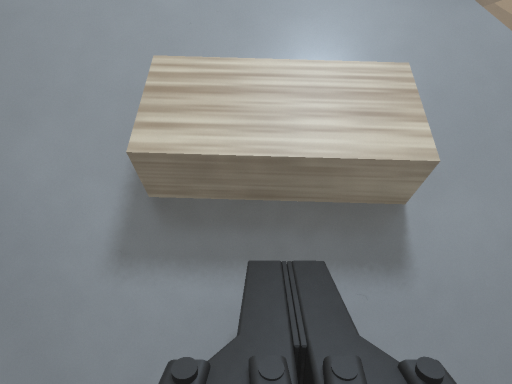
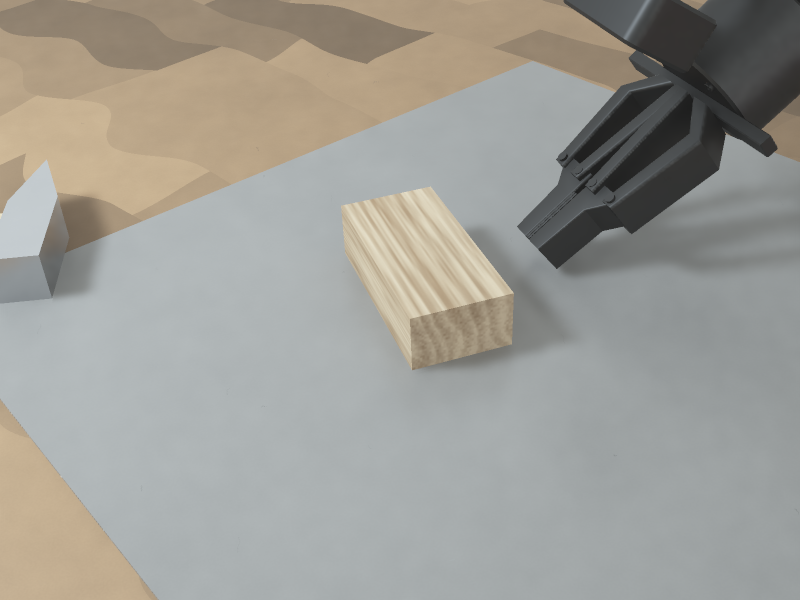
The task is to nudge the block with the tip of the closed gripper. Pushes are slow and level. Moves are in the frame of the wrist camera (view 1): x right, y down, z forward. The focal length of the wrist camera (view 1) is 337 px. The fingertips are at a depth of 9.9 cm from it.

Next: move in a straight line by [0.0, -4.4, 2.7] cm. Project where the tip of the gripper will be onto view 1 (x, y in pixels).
[278, 148]

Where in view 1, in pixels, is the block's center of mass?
[279, 129]

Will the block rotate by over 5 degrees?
No.
